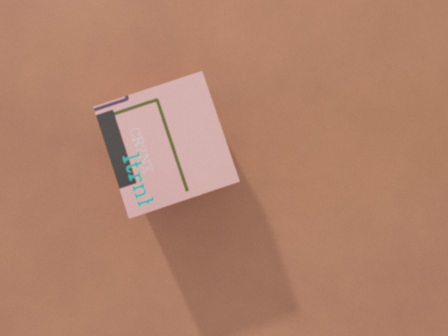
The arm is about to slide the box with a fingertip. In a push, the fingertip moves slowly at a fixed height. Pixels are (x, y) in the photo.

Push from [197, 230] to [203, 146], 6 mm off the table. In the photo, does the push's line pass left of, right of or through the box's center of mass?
Right of it

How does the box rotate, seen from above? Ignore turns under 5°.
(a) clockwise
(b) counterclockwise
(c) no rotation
b
